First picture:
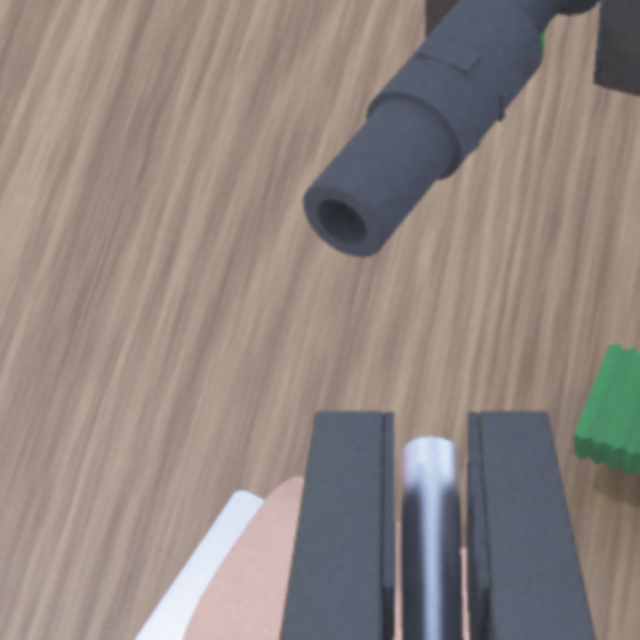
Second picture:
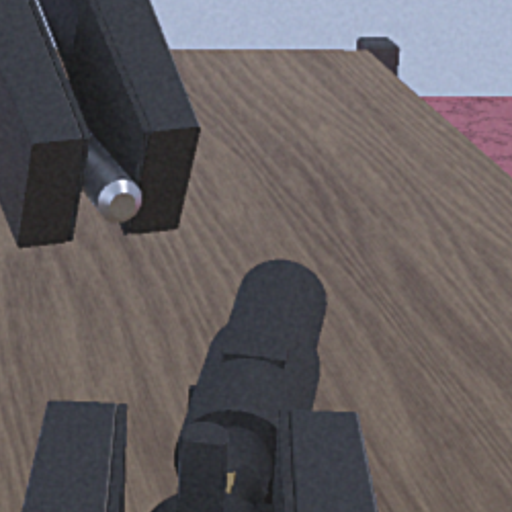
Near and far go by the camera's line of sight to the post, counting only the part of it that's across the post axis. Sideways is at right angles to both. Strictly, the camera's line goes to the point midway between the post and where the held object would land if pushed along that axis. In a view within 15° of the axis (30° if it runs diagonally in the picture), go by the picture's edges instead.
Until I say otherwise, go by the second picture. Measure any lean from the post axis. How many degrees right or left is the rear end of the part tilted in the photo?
24° left.
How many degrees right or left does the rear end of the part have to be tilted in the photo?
24° right.
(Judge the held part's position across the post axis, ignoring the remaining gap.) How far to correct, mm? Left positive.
7 mm
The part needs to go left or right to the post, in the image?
Left
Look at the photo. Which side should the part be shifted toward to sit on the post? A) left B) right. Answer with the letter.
A
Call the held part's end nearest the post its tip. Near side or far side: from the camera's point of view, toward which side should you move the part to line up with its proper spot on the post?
Near side
